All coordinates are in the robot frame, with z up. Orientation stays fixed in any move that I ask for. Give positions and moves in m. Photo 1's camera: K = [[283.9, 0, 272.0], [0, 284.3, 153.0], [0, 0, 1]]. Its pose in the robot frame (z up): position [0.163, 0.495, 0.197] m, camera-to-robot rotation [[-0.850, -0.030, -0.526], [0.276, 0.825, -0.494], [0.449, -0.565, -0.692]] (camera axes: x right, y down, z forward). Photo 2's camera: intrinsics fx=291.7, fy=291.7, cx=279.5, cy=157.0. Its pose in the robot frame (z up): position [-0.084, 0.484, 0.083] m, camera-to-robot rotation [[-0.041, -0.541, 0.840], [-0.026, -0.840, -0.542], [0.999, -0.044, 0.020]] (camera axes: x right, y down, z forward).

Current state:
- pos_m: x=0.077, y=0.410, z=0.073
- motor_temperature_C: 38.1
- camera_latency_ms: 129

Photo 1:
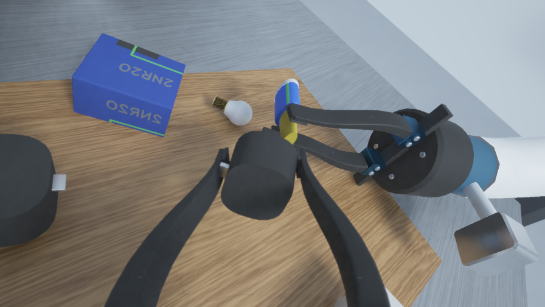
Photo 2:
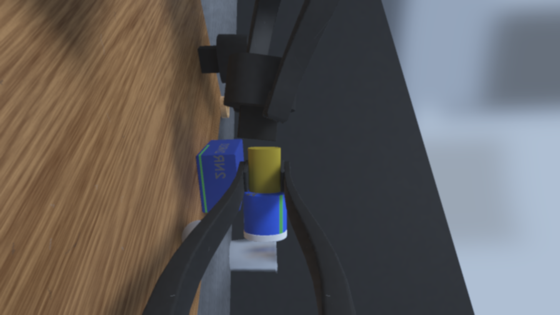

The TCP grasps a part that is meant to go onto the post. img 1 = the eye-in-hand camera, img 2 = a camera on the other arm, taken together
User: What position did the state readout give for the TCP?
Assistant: x=0.077, y=0.410, z=0.073

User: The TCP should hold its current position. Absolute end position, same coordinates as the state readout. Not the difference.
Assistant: x=0.077, y=0.410, z=0.073
